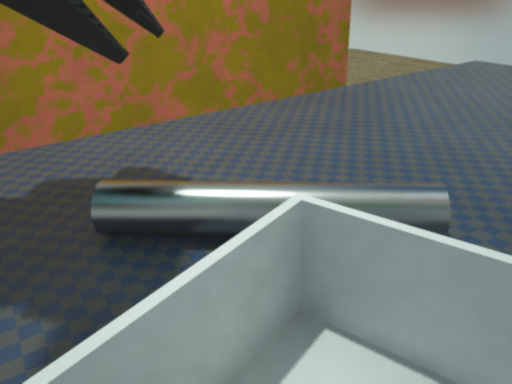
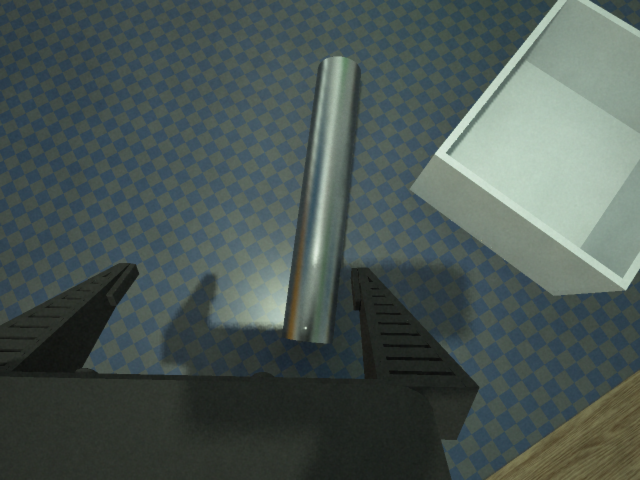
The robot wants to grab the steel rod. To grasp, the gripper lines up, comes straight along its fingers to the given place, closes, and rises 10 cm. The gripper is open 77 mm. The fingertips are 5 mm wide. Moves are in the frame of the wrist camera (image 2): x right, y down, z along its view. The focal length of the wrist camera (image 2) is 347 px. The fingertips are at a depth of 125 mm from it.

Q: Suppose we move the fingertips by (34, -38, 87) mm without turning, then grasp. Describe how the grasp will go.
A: It's held firmly, and lifts cleanly.
